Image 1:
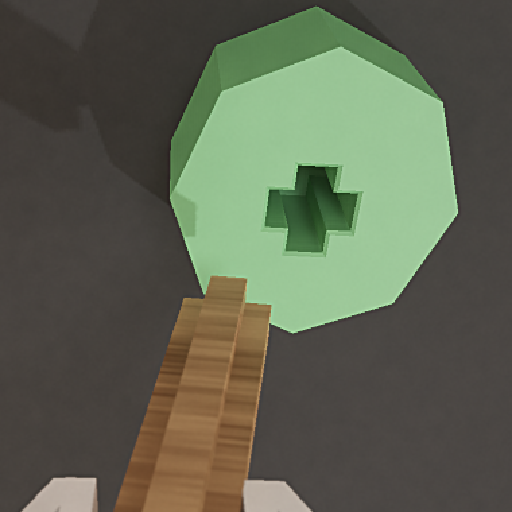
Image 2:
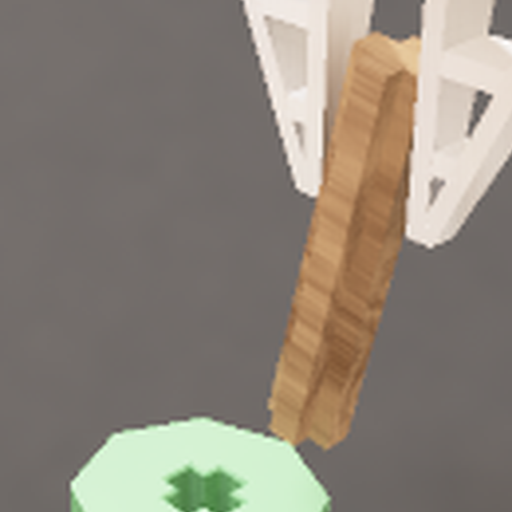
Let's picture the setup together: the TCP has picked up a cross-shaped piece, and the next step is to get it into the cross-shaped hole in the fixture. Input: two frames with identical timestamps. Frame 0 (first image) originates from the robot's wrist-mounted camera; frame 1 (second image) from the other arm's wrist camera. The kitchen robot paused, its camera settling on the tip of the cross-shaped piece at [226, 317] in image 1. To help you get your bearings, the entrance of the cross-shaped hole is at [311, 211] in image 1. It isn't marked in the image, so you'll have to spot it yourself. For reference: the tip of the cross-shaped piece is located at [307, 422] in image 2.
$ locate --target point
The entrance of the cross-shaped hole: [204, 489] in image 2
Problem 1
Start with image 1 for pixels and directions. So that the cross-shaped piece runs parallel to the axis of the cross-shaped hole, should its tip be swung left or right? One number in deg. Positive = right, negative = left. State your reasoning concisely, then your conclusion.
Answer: Tip at [226, 317]
30 mm back along its center line: [197, 439]
If it were straight, that would be at [237, 444]
The difference has a component of 37.7 px left
At about 8.73 px/mm, that's 37.7 / 8.73 = 4.3 mm
Its rear end leans asin(4.3 / 30) = 8° that way, so its tip points right
So: -8
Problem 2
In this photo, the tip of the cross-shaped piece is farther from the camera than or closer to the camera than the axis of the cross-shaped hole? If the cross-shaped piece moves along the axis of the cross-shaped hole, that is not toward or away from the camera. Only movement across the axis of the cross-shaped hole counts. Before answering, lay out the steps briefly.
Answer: Image 1: tip at [226, 317], cross-shaped hole at [311, 211]
Image 2: tip at [307, 422], cross-shaped hole at [204, 489]
Let g be the gap along the axis, d the offset away from image 1's camera, and s the offset to the right in image 1
s ≈ -14.6 mm
In image 1 it looks 9.5 mm out along the axis: 0.4 g + 0.91 d + 0.12 s = 9.5
In image 2 it looks 11.6 mm out along the axis: 0.8 g + 0.53 d + 0.27 s = 11.6
Solving: g = 15.9 mm, d = 5.4 mm
So: farther
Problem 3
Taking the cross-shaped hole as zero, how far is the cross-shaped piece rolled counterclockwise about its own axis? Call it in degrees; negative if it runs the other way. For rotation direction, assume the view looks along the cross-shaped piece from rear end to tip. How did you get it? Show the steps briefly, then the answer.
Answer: Across its tip, its midline runs from [183, 313] to [270, 320]
Matched to the cross-shaped hole, that would run from [183, 311] to [269, 322]
So it's rolled about 2° counterclockwise
So: 2
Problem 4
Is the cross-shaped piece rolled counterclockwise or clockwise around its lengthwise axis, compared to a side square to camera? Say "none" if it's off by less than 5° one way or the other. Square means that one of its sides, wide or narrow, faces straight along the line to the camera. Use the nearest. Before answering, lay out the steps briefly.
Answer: Across its tip, its midline runs from [183, 313] to [270, 320]
Square to the camera, that would run from [184, 307] to [268, 326]
So it's rolled about 9° counterclockwise
So: counterclockwise
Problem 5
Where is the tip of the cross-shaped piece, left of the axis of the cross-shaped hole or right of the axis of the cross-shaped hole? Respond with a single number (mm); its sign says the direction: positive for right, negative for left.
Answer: -14.6
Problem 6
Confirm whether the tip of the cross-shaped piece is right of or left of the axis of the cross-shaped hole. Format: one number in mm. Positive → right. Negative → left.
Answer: -14.6
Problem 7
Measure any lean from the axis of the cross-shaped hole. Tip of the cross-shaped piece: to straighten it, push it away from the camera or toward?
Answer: Toward
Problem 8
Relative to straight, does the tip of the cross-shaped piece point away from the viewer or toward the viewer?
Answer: away
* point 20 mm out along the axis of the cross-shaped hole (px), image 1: [329, 271]
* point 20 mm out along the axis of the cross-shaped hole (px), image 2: [210, 388]
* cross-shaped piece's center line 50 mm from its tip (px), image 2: [377, 148]
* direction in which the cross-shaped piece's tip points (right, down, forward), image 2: [-0.11, 0.74, 0.67]
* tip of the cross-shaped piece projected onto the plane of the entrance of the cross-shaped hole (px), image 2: [298, 502]
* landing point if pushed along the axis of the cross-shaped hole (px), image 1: [222, 267]
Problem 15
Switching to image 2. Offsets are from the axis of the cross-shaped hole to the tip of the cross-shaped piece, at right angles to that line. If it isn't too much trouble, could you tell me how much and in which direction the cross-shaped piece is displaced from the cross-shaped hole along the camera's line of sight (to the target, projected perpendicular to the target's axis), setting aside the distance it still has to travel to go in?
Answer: 1.2 mm toward the camera
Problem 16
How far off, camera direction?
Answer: 1.2 mm too close to the camera.
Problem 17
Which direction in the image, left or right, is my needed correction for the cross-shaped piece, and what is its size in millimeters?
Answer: Left, 15.5 mm
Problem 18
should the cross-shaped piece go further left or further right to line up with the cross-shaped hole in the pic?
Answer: further left
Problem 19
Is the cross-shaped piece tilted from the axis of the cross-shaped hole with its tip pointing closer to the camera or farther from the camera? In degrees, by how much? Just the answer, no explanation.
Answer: farther, 6°
